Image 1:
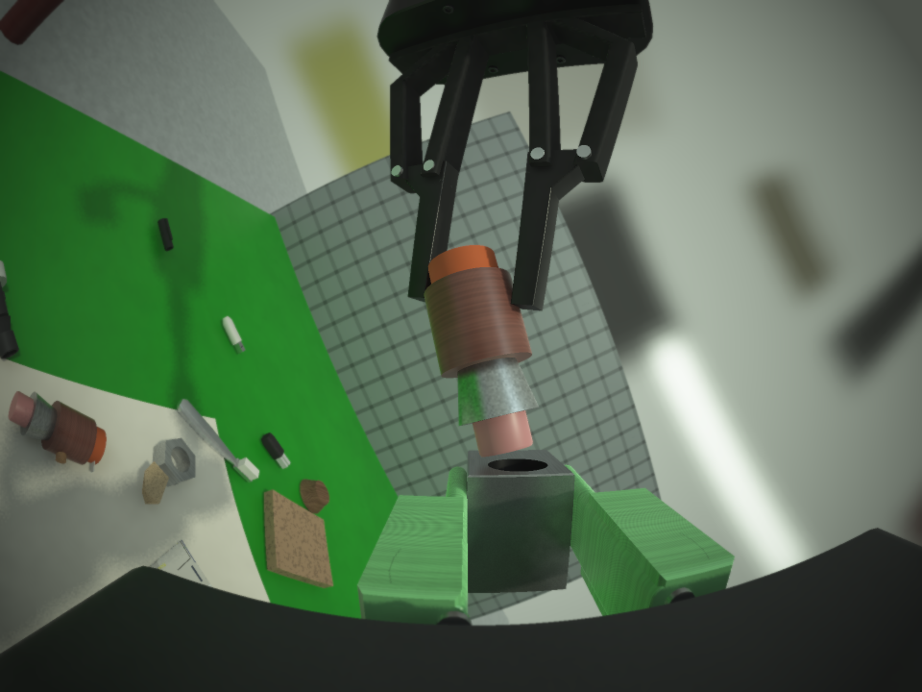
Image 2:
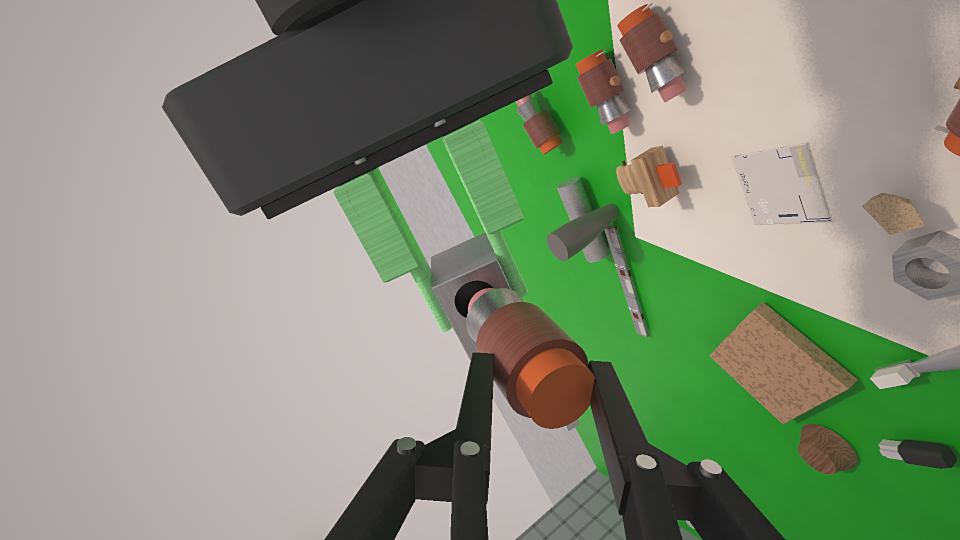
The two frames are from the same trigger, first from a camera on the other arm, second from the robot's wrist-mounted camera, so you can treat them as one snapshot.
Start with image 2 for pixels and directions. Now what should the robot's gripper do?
Swing the gripped part's rear end 14° left and 4° towards the camera, pivoting on its tip. Shift the gripped part 4 mm left and 1 mm towards the camera. Then slide it straight in.
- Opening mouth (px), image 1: (517, 464)
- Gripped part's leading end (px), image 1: (506, 450)
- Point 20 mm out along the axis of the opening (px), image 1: (518, 400)
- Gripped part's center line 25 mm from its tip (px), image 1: (488, 373)
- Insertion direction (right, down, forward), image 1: [-0.01, 1.00, -0.09]
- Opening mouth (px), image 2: (476, 300)
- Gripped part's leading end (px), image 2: (486, 305)
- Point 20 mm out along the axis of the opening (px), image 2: (481, 323)
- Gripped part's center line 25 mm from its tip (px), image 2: (510, 334)
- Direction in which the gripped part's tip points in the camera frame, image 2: [-0.35, -0.37, 0.86]
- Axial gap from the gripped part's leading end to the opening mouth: 4 mm
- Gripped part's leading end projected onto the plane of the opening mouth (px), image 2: (485, 301)
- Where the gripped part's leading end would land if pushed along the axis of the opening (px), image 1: (506, 463)
